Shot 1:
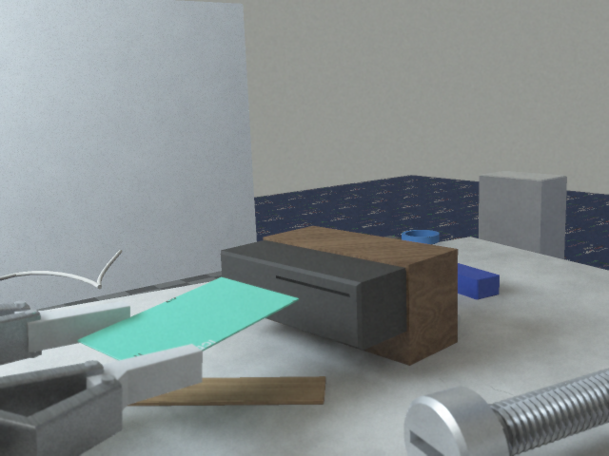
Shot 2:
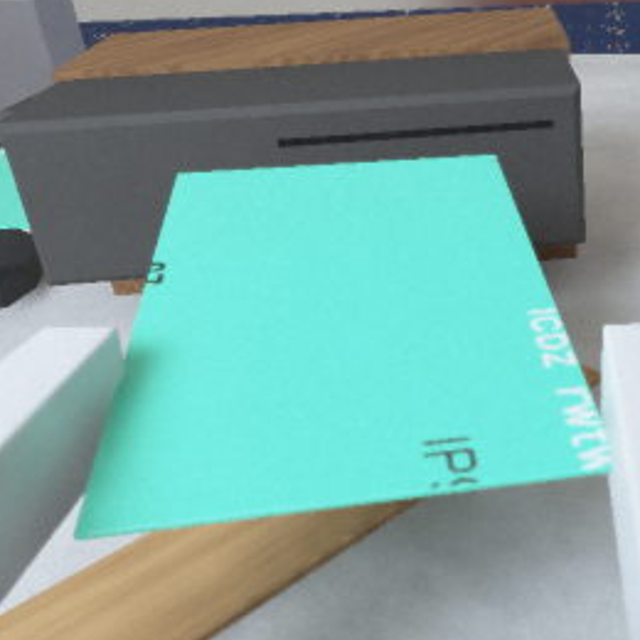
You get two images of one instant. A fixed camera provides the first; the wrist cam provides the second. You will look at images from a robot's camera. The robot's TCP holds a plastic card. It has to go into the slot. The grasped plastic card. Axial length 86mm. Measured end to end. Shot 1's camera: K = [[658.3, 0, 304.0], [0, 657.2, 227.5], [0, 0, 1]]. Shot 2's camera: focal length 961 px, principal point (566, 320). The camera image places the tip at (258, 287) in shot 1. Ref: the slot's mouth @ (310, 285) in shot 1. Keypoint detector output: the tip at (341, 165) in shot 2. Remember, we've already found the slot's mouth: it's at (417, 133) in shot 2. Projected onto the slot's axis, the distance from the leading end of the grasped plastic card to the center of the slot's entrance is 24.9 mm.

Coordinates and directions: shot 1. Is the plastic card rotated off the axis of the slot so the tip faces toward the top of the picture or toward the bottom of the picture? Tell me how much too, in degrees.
Up, 7°

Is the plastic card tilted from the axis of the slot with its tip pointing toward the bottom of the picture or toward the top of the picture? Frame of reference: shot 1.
Up

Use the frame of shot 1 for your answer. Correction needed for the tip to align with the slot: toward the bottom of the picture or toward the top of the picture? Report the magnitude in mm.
Down, 7 mm

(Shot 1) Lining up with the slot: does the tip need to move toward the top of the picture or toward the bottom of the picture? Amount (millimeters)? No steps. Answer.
Down, 7 mm

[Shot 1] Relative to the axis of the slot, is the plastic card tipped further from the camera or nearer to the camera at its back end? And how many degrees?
Nearer, 4°

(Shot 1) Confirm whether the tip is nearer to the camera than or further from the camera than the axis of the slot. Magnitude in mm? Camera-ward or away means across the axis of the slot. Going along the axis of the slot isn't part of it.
Further, 10 mm

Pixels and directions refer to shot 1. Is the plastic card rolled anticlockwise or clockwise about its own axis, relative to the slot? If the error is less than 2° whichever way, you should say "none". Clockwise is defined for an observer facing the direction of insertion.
Clockwise

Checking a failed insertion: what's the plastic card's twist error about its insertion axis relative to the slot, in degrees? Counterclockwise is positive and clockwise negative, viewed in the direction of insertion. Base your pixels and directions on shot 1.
-3°
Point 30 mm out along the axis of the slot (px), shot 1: (266, 299)
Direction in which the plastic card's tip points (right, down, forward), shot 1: [0.64, -0.27, 0.72]
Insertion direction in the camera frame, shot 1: [0.72, -0.17, 0.67]
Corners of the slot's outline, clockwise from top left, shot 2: (280, 139), (549, 120), (550, 128), (282, 147)
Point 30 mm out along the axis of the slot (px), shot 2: (412, 183)
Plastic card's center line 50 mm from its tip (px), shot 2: (350, 315)
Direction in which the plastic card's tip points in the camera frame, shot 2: [-0.21, -0.53, 0.82]
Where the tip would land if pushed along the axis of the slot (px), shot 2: (353, 126)
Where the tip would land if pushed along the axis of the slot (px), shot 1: (294, 277)
